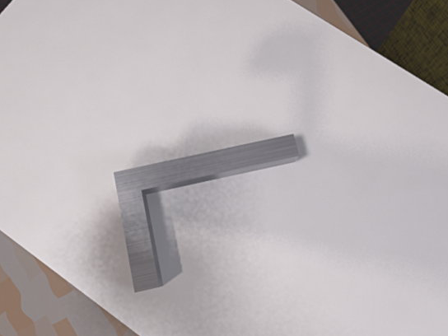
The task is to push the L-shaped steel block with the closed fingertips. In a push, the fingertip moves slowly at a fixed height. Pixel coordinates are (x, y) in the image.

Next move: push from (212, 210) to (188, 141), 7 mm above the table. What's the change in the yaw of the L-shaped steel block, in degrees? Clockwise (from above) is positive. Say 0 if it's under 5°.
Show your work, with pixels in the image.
In the image, it goes mostly up.
The center of mass is at (185, 191).
The push's line passes right of the center of mass.
Pushing up, right of the center of mass, turns it counterclockwise.
Answer: -20
